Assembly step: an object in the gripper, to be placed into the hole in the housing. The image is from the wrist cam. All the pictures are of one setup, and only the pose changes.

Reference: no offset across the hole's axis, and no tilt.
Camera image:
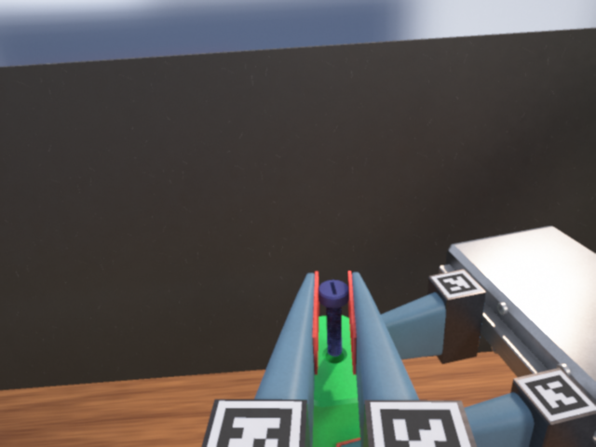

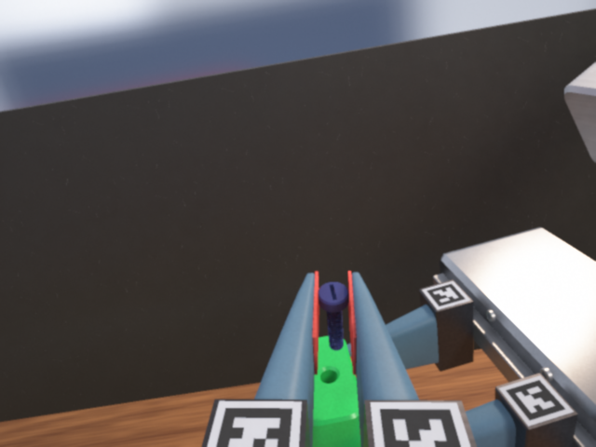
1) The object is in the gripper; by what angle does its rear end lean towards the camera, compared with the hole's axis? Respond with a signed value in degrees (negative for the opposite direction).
10
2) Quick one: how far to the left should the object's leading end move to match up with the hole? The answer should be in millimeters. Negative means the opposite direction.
4.3
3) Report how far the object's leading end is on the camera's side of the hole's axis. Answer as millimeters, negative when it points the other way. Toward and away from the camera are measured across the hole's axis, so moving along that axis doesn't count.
1.9
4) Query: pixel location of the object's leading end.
[336, 344]
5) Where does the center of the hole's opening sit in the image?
[328, 374]
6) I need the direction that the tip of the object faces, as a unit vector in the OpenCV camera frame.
[0.09, 0.79, 0.61]

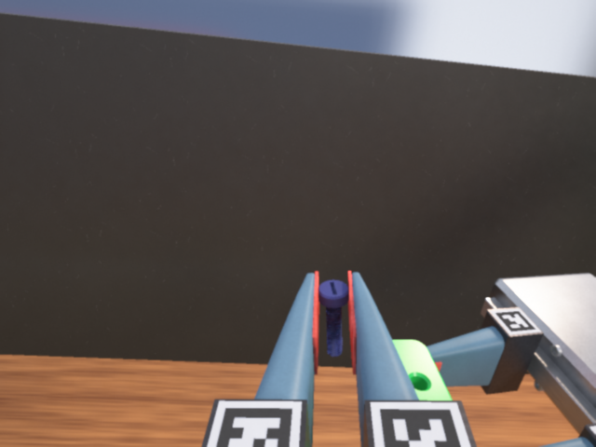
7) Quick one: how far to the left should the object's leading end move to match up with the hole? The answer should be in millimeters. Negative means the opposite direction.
-29.0
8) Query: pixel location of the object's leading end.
[334, 351]
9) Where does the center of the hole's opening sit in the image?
[419, 381]
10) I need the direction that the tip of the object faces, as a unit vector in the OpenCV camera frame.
[0.05, 0.88, 0.47]

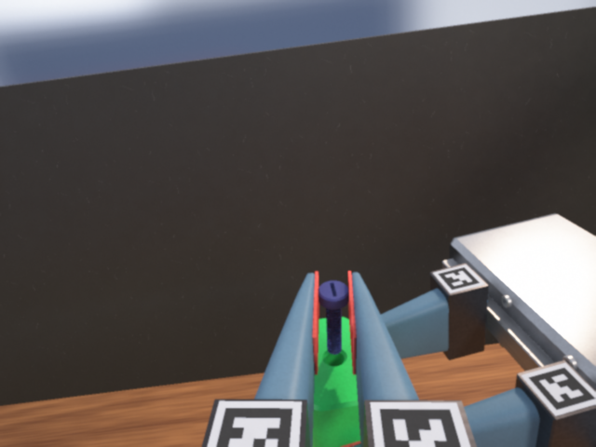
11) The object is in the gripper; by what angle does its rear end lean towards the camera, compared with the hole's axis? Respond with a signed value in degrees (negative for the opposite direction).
3
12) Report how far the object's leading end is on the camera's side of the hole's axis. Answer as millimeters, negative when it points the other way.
-2.3
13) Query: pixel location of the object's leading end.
[334, 349]
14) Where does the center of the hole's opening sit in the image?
[334, 357]
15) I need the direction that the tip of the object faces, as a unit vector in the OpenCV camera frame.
[0.05, 0.85, 0.52]

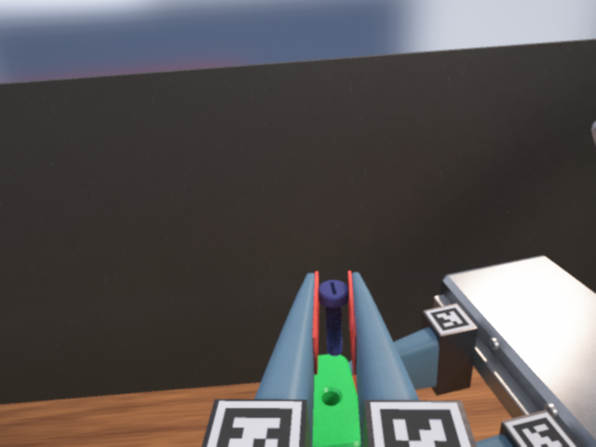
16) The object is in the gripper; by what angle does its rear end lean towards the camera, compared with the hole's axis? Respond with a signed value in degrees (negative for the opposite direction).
0
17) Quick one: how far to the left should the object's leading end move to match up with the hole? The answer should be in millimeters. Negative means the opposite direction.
1.9
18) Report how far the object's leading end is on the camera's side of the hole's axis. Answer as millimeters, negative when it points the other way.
-2.4
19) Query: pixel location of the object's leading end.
[334, 351]
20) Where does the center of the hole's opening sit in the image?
[330, 396]
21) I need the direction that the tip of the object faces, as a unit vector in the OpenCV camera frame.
[0.05, 0.88, 0.47]

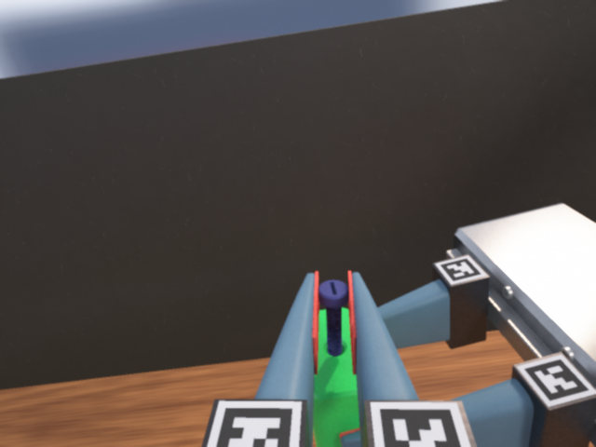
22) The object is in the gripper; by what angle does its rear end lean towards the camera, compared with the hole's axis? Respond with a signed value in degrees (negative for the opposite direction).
-2
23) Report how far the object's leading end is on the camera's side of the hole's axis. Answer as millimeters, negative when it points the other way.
3.7
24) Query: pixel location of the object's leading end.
[334, 351]
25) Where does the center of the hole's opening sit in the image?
[335, 347]
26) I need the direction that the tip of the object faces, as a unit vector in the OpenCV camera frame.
[0.05, 0.88, 0.47]
